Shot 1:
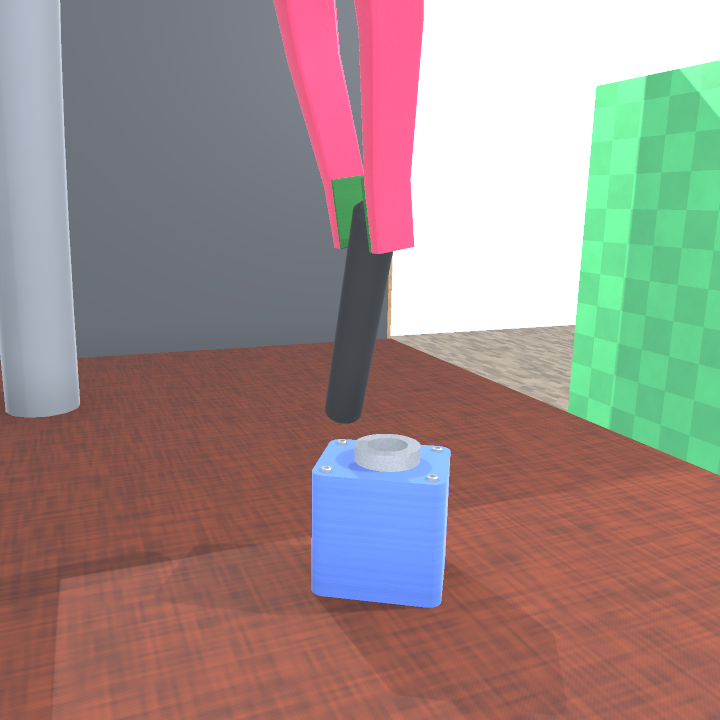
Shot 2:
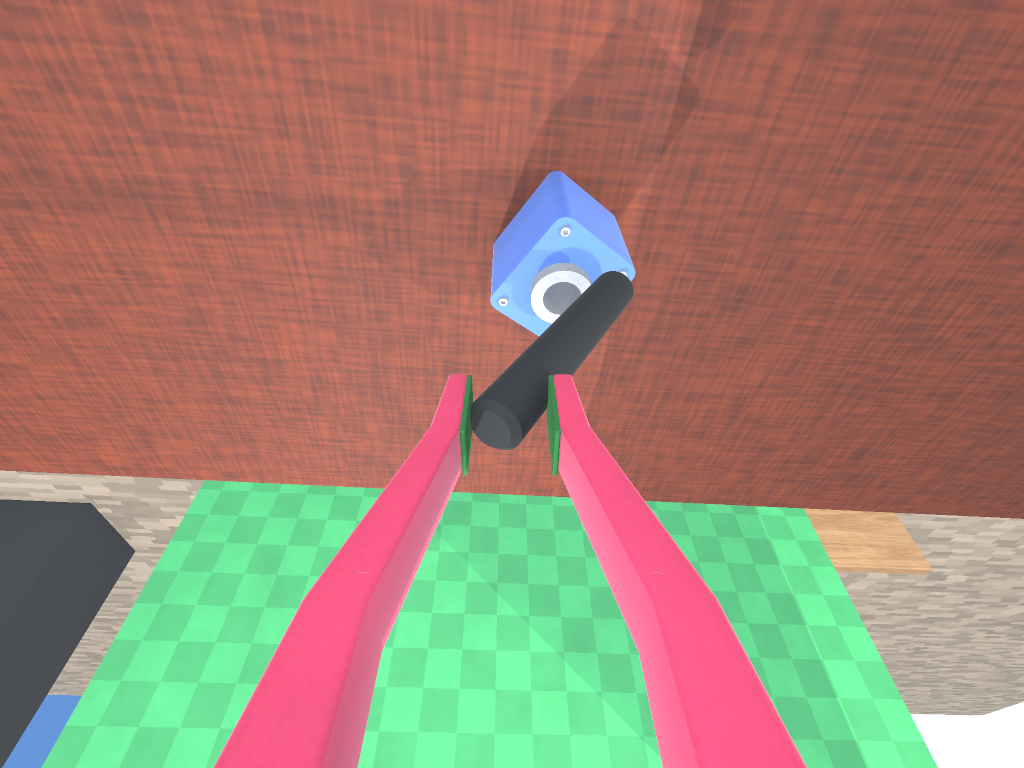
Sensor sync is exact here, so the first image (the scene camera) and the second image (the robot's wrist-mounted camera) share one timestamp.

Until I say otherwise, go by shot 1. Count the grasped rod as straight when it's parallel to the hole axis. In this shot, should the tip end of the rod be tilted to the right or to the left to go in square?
It should be tilted to the right.
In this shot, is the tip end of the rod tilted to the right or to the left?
It's tilted to the left.
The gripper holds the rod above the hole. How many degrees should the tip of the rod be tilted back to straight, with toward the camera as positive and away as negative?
+29°
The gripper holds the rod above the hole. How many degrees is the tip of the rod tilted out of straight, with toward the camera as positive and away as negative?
-29°
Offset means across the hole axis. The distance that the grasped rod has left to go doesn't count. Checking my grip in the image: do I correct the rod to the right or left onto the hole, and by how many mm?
Right, 18.6 mm
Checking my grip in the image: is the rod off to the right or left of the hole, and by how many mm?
Left, 18.6 mm
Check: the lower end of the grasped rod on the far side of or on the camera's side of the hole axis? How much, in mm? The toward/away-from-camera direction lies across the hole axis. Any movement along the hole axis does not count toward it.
11.9 mm to the far side
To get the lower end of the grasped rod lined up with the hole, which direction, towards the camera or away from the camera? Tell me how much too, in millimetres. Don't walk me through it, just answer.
11.9 mm towards
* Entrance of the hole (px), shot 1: [387, 444]
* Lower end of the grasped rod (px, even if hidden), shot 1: [342, 413]
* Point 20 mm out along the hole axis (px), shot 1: [389, 396]
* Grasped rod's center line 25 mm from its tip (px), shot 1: [350, 369]
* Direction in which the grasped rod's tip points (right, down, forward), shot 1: [-0.13, 0.74, 0.66]
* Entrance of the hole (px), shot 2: [562, 298]
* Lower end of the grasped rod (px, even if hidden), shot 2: [615, 288]
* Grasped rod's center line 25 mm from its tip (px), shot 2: [593, 313]
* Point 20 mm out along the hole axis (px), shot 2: [566, 326]
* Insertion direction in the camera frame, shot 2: [0.00, -0.68, 0.73]
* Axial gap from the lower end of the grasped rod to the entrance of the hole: 9.0 mm
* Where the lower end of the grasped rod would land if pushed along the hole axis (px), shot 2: [611, 276]
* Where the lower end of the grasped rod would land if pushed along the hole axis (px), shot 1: [342, 433]
